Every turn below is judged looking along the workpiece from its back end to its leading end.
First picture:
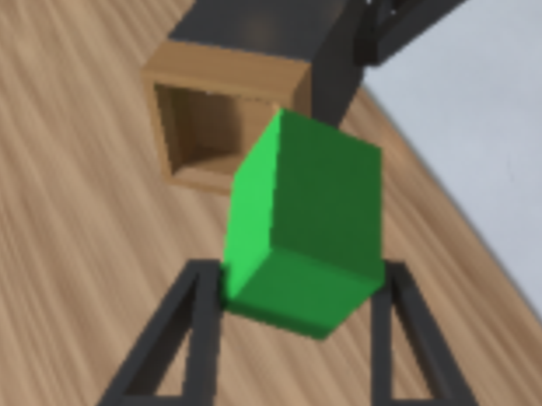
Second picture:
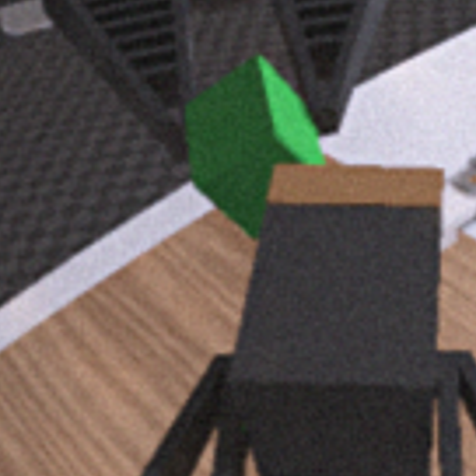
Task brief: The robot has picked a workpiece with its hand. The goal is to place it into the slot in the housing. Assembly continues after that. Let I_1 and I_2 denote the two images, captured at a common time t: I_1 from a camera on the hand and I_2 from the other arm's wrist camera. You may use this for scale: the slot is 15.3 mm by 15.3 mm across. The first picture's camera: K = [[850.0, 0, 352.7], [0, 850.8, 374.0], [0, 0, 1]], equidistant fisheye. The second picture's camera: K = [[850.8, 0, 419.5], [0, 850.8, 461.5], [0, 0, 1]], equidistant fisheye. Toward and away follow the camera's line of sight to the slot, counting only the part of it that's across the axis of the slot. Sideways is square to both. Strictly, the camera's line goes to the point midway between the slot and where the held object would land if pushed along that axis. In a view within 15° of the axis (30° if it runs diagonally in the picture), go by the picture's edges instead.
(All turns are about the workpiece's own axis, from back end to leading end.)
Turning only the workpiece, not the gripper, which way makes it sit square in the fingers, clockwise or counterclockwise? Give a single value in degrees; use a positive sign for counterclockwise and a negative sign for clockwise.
30

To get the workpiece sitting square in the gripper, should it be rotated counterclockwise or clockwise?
Counterclockwise
